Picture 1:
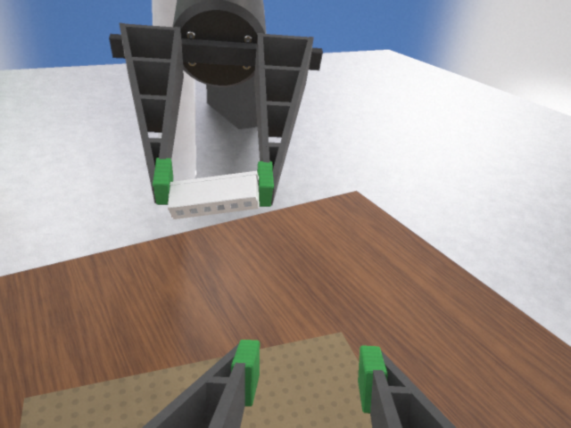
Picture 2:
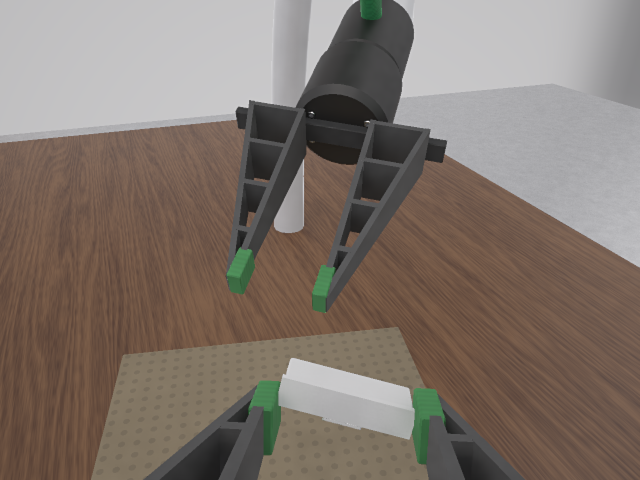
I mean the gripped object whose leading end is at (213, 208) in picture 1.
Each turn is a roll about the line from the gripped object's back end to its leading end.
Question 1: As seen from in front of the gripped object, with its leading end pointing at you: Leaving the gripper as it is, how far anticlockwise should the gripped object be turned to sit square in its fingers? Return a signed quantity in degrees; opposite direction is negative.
-13
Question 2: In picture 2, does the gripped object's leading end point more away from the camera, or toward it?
Away
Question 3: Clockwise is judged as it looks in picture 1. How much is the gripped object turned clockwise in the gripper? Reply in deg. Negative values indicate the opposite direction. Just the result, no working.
-13
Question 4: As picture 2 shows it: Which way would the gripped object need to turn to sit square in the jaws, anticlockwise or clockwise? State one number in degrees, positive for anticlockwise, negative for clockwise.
13
